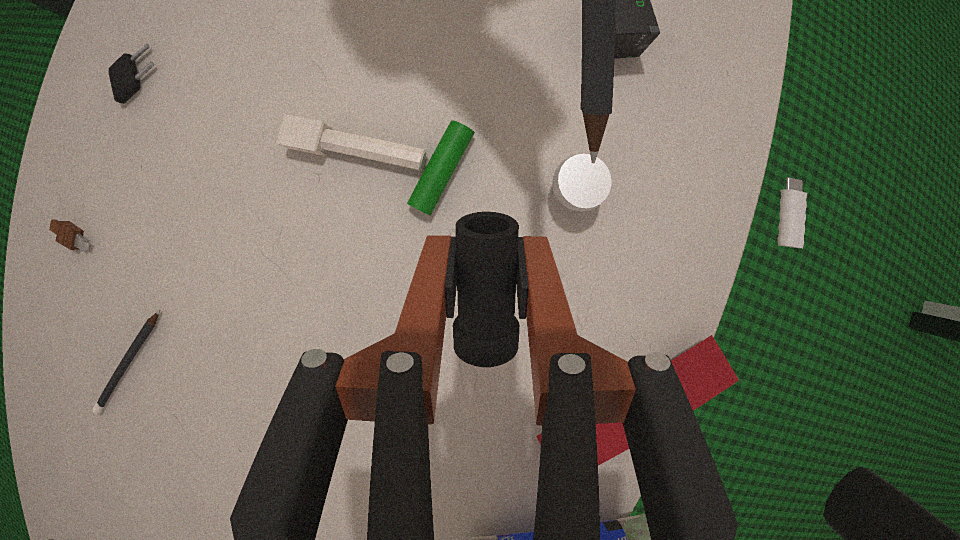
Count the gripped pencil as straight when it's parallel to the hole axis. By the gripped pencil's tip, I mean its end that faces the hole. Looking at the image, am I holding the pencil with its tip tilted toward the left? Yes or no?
No
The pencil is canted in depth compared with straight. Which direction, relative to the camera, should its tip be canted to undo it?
Toward the camera
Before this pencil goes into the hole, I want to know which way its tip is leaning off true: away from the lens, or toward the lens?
Away from the lens
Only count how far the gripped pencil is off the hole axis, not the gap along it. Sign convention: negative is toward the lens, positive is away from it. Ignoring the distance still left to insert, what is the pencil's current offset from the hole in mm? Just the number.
20
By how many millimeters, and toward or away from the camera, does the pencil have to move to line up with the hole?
20 mm toward the camera.
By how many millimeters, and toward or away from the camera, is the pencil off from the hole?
20 mm away from the camera.
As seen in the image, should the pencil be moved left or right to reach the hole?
Left
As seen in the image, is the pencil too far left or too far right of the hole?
Too far right
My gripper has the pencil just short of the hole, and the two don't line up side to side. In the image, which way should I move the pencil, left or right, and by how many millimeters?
Left, 25 mm
